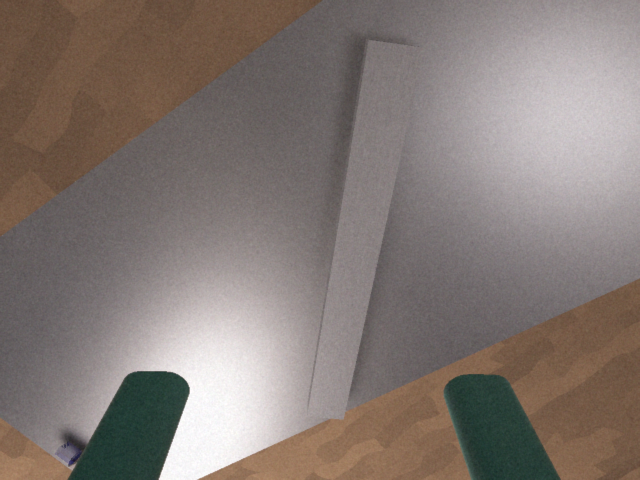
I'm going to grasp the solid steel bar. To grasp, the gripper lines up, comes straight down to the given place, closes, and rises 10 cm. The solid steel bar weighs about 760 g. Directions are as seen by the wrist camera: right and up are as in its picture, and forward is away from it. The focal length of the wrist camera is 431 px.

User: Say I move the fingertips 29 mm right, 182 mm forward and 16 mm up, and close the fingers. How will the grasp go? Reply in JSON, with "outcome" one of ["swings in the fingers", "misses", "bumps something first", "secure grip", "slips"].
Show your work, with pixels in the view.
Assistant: Open fingertips: (324, 261) and (406, 262)
Their height above the table: 7 mm
Way in: clear.
The fingers overlap it by 6 mm from their tips.
Width at the pads: 27 mm
Once gripped, the pads press on it about 5° from head-on.
Weight: about 760 g
Center of mass: (352, 265), 2 mm horizontally from the middle of where it's gripped
The pads can hold that.
Answer: {"outcome": "secure grip"}

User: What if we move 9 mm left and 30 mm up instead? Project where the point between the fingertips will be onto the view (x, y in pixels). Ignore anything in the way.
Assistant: (271, 239)

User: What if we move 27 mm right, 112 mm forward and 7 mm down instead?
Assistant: (375, 318)
